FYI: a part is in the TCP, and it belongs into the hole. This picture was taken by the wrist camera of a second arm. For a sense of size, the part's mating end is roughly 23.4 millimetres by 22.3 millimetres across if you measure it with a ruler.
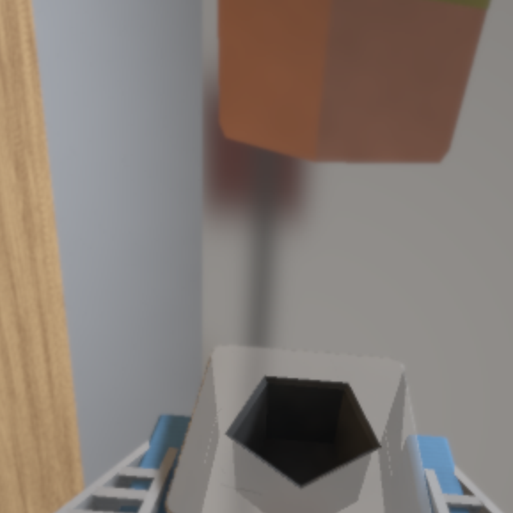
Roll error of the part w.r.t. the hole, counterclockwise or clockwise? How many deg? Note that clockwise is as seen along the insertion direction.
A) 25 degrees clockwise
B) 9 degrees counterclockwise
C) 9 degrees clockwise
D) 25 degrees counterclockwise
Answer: C
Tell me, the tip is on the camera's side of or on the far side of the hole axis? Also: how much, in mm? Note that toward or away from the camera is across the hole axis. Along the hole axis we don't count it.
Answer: 2.3 mm to the far side
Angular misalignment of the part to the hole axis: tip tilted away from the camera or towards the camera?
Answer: towards
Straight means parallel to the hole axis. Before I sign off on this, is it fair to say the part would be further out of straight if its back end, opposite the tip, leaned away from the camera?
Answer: Yes
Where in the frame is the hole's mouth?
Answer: [304, 422]
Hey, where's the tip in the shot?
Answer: [333, 145]
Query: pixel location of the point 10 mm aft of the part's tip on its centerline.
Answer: [349, 23]
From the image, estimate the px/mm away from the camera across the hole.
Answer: 4.2
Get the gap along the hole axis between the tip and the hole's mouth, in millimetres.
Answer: 42.2
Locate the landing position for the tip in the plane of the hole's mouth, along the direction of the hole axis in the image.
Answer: [304, 412]
